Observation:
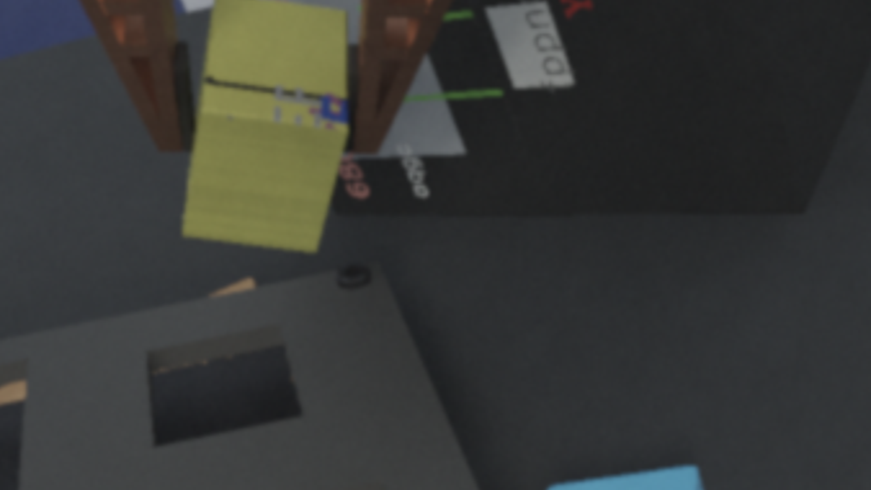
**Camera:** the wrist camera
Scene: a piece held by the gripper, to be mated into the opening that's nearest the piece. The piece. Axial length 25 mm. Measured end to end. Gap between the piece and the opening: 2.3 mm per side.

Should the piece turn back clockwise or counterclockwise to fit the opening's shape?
counterclockwise

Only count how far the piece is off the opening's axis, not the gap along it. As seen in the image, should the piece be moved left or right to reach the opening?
Left

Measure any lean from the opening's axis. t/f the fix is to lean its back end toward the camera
false

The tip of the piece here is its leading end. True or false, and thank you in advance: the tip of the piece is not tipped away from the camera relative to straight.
False

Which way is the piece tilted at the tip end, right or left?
Left

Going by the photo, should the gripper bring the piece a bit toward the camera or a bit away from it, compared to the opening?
A bit away from the camera, 4 mm.

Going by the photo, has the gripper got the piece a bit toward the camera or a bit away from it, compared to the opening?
A bit toward the camera, 4 mm.

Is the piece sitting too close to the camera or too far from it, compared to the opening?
Too close
